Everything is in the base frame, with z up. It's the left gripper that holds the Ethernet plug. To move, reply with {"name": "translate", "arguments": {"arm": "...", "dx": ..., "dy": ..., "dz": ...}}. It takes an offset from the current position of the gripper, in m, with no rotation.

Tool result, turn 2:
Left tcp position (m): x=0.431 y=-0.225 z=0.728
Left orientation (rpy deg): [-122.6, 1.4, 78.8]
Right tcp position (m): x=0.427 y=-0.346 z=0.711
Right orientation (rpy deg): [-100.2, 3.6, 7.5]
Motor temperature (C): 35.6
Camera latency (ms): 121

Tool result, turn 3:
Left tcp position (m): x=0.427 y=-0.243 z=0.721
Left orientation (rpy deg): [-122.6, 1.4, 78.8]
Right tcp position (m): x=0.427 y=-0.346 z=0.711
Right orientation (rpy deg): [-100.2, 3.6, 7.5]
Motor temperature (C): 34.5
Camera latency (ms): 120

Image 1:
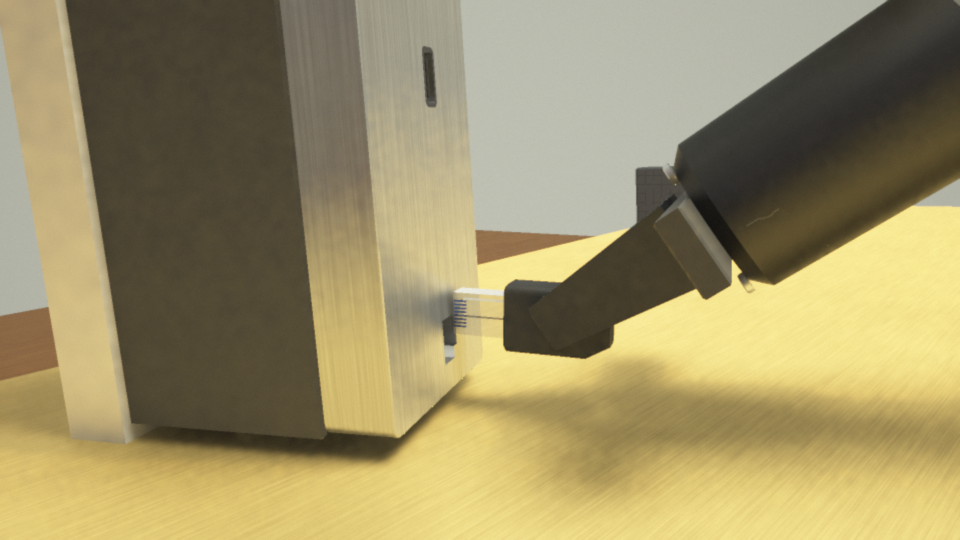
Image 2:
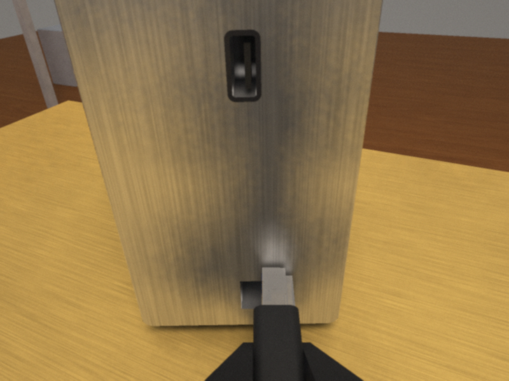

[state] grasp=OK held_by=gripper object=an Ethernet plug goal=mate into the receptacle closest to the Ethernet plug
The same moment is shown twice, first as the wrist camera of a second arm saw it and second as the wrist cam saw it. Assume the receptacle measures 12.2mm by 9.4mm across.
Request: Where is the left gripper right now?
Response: x=0.427 y=-0.243 z=0.721
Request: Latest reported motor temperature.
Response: 34.5 C
